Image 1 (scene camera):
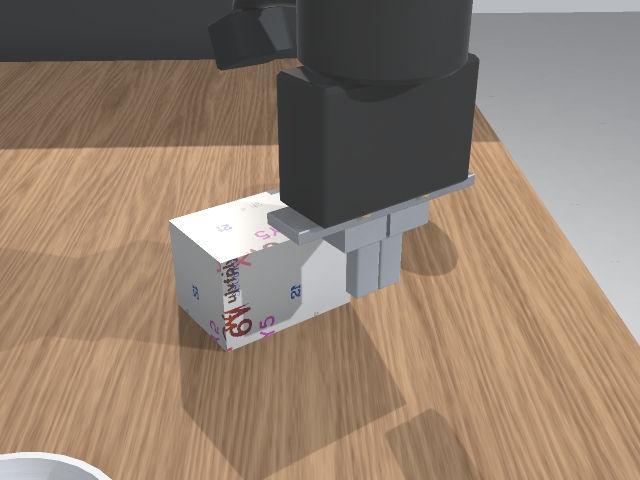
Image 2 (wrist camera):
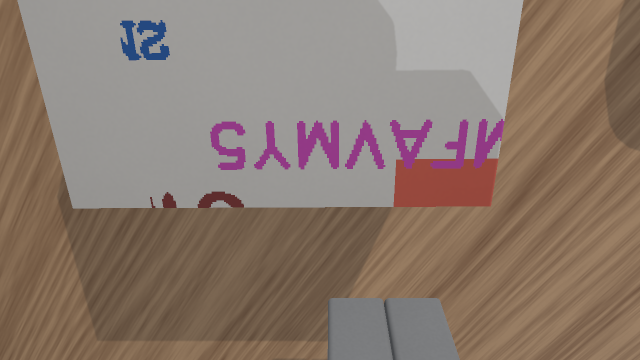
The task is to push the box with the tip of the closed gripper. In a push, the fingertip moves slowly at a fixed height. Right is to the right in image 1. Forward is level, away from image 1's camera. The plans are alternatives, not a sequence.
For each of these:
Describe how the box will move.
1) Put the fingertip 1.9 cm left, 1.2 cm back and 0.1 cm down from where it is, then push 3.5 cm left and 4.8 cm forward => It slides along with almost no turn.
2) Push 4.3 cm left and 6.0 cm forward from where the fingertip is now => It slides, and turns counterclockwise by about 30° (seen from above).
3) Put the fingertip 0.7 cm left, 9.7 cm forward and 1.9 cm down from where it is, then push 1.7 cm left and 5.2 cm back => It slides, and turns clockwise by about 10° (seen from above).
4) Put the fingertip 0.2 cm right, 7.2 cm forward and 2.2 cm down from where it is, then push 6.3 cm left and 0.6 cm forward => It slides, and turns counterclockwise by about 35° (seen from above).
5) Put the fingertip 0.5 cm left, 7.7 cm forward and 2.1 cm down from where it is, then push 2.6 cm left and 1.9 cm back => It slides along with almost no turn.
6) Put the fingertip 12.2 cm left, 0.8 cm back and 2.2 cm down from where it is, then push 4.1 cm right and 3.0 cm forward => It slides along with almost no turn.
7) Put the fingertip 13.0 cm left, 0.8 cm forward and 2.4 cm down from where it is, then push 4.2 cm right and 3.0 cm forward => It slides, and turns clockwise by about 15° (seen from above).
